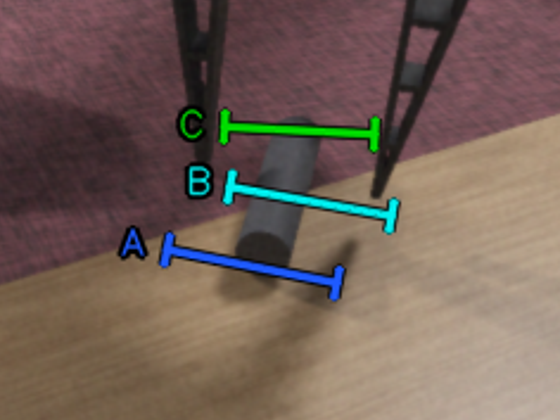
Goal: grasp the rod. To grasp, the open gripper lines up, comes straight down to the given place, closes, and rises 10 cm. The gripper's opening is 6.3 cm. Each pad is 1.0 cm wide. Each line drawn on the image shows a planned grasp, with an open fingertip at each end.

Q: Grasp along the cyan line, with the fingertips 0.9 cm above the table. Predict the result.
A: It's held firmly, and lifts cleanly.
